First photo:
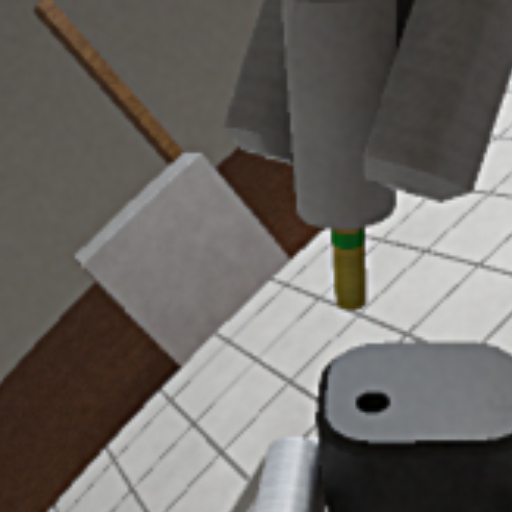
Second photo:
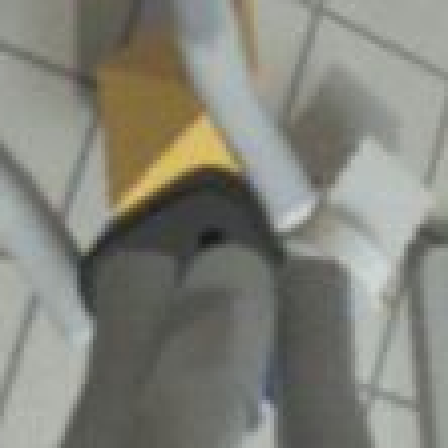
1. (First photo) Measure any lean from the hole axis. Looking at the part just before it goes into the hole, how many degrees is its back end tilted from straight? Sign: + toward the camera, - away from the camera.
+3°

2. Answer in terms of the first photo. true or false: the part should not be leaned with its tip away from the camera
true

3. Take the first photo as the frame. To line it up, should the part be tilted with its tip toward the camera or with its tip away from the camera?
Tilt it 3° with its tip toward the camera.

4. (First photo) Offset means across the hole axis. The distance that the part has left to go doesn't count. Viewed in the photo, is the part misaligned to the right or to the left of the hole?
Left

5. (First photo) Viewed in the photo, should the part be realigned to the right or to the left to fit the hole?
Right

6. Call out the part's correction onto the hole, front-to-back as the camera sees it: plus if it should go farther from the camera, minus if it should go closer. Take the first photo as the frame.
-3 mm

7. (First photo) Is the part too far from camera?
Yes

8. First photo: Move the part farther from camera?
No
